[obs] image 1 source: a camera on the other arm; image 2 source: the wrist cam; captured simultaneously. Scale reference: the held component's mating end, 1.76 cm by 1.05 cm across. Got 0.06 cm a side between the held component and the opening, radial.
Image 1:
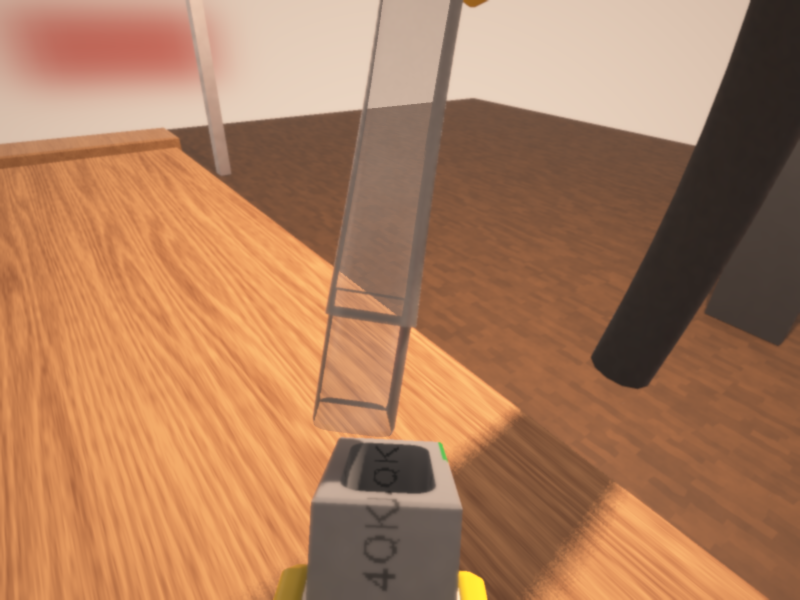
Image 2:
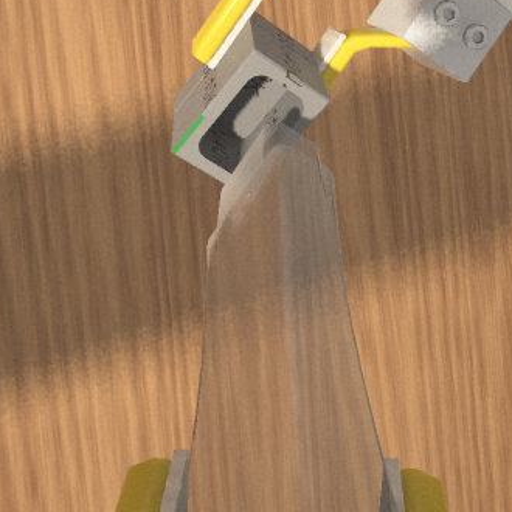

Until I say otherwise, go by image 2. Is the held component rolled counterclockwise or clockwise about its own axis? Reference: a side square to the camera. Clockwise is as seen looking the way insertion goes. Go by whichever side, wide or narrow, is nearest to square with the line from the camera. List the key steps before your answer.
Across its leading end, its midline runs from (244, 156) to (294, 184)
Square to the camera, that would run from (239, 171) to (298, 169)
So it's rolled about 33° clockwise
So: clockwise
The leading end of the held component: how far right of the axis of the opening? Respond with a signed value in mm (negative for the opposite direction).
2.0
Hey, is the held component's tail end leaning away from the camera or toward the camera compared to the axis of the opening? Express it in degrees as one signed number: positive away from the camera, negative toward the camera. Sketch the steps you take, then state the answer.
Leading end at (269, 170)
50 mm back along its center line: (274, 383)
If it were straight, that would be at (306, 411)
The difference has a component of 31.0 px toward the camera
At about 7.03 px/mm, that's 31.0 / 7.03 = 4.4 mm
Its tail end leans asin(4.4 / 50) = 5° that way, so its leading end points away from the camera
So: -5
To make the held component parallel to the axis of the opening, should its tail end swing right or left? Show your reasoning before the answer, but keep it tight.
Leading end at (269, 170)
50 mm back along its center line: (274, 383)
If it were straight, that would be at (306, 411)
The difference has a component of 28.2 px left
At about 9.5 px/mm, that's 28.2 / 9.5 = 3.0 mm
Its tail end leans asin(3.0 / 50) = 3° that way, so its leading end points right
So: right
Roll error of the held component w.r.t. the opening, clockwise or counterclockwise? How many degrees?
5 deg counterclockwise
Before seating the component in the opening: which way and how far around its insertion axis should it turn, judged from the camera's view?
clockwise 5°
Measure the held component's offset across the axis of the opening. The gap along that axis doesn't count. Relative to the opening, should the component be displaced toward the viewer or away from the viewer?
Toward the viewer
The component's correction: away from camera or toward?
Toward the camera.
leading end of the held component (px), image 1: (353, 415)
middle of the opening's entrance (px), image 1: (389, 464)
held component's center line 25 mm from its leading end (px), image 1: (381, 237)
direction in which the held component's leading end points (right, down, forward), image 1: [-0.16, 0.99, 0.04]
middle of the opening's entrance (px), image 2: (251, 127)
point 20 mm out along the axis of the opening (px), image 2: (258, 189)
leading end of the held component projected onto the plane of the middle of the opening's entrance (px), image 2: (266, 153)
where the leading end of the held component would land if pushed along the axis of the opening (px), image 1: (350, 456)
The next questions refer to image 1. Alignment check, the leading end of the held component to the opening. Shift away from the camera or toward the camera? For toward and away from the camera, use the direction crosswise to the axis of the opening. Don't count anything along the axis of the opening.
toward
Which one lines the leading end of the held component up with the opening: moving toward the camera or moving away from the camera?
toward
